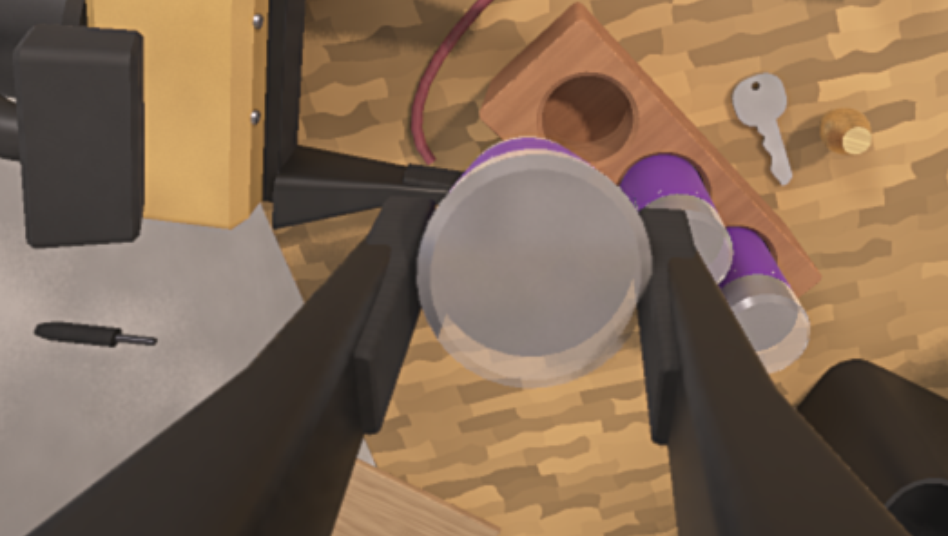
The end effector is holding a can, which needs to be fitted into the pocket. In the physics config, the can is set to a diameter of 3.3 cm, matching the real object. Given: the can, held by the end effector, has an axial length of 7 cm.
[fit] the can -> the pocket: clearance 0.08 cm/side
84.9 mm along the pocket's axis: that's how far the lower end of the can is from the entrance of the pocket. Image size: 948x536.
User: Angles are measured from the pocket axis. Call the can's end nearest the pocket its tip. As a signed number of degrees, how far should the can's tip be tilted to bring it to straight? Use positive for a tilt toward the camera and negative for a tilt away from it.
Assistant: +18.1°

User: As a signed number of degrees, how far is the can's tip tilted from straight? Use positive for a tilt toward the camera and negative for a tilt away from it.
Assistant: -18.1°

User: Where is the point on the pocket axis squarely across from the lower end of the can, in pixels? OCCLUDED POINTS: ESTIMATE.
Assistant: x=603, y=232

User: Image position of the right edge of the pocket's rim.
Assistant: x=633, y=120

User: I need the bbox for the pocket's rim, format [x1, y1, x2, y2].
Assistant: [541, 77, 633, 164]

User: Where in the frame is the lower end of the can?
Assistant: x=526, y=203

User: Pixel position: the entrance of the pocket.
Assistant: x=587, y=121

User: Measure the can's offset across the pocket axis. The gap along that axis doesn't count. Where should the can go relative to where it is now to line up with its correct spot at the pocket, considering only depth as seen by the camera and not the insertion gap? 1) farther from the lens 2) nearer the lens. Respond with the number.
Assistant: 1

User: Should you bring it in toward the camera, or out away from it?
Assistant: Out away from it

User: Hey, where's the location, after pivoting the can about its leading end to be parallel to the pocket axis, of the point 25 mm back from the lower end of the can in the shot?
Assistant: x=521, y=257

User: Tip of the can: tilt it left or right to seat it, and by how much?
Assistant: Right by 4.4°

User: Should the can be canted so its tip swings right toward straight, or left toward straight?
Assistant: Right

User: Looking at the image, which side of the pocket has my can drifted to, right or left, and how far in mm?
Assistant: Left, 18.6 mm

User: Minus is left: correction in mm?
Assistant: 18.6 mm

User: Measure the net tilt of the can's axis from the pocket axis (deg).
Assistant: 18.6
